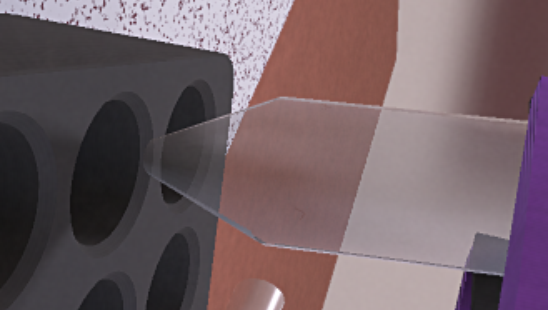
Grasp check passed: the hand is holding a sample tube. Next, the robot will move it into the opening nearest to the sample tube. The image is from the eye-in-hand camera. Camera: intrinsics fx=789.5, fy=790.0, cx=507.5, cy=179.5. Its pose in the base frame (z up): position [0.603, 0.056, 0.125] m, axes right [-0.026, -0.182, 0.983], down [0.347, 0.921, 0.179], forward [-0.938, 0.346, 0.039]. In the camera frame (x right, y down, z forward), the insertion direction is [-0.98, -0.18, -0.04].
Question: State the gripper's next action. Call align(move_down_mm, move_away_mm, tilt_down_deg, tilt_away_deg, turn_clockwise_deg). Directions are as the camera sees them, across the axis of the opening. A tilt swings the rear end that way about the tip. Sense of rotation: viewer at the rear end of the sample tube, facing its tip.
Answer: align(4.7, 1.4, 3, 10, 0)

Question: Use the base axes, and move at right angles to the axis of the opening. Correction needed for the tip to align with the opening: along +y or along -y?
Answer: +y

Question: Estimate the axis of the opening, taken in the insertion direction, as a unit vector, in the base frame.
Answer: [0.00, 0.00, -1.00]

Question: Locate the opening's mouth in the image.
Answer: [115, 174]

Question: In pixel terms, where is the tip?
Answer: [153, 157]

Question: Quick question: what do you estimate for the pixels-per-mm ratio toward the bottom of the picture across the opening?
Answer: 5.1

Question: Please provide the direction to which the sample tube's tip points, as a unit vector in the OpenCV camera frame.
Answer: [-0.99, -0.11, 0.13]

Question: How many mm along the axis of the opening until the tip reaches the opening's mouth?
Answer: 7 mm

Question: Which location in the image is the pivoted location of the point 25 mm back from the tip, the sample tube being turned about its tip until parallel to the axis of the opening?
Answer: [280, 179]

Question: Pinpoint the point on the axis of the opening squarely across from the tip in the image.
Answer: [151, 181]

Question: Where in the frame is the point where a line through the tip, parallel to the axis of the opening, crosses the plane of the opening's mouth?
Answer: [117, 150]
